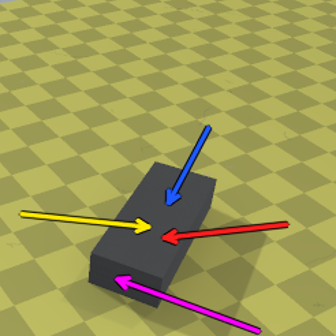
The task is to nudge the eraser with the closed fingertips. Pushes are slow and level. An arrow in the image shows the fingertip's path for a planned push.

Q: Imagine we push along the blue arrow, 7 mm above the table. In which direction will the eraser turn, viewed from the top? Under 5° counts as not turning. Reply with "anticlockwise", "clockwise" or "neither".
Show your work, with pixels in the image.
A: The push goes from (208, 127) to (168, 202).
In the image, it goes mostly down.
The center of mass is at (156, 227).
The push's line passes through the center of mass.
Pushing down, through the center of mass, slides it with almost no turn.
Answer: neither
